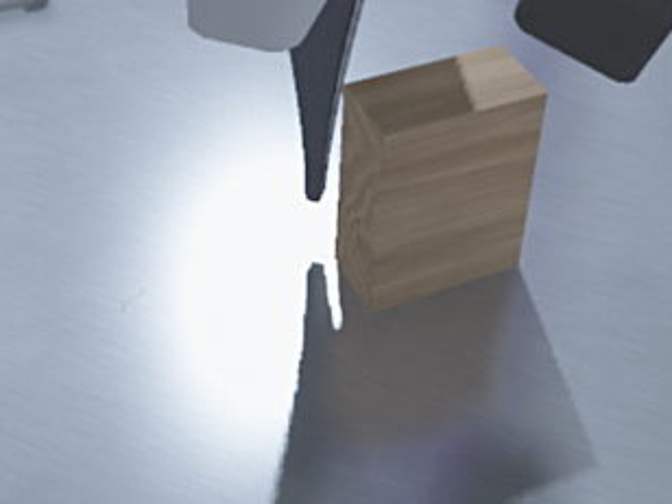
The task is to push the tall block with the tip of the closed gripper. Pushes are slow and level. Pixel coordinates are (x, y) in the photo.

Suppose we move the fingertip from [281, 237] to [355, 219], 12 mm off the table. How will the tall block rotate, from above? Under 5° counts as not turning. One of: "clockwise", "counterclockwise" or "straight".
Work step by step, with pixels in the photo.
In the photo, it goes mostly right.
The center of mass is at [435, 179]. Projected to the push's height, it's at [429, 233].
The push's line passes above the center of mass.
Pushing right, above the center of mass, turns it clockwise.
Answer: clockwise
